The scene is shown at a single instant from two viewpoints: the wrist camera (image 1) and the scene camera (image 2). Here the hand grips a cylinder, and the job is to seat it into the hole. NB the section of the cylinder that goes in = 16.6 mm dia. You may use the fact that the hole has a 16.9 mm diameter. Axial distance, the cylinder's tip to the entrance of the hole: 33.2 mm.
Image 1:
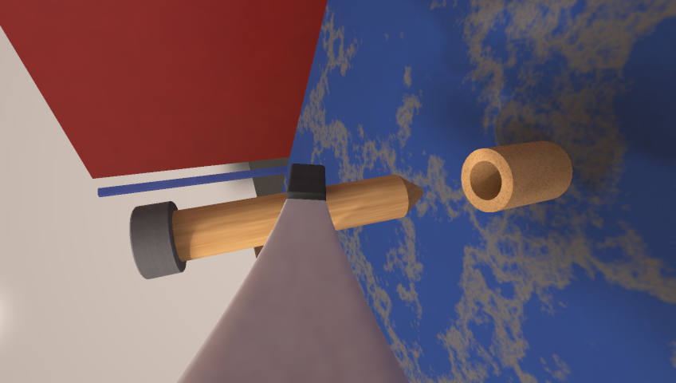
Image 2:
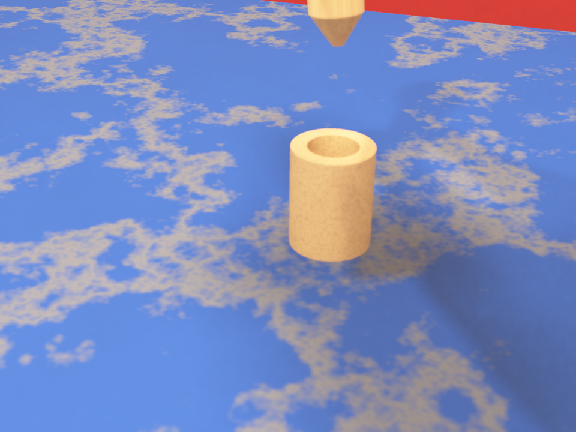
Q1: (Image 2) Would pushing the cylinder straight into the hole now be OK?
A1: Not yet. Swing the cylinder's rear end 5.1° right and 3.5° closer to the camera, pivoting on its tip. Then slide it straight in.
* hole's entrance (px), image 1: (484, 180)
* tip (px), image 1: (420, 191)
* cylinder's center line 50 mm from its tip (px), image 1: (294, 214)
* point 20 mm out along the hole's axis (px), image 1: (447, 187)
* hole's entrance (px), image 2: (333, 146)
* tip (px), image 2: (337, 45)
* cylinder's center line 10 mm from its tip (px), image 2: (336, 11)
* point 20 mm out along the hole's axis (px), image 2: (335, 86)
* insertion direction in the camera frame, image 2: [-0.01, 0.87, 0.50]
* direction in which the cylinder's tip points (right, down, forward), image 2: [0.07, 0.90, 0.44]
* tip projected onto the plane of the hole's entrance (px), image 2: (333, 146)
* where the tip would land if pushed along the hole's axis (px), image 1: (484, 180)
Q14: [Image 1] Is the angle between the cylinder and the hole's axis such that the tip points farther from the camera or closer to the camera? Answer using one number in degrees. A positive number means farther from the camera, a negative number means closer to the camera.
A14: -6.2
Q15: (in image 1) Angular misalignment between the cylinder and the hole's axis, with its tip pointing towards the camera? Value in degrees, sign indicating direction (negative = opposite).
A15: +6.2
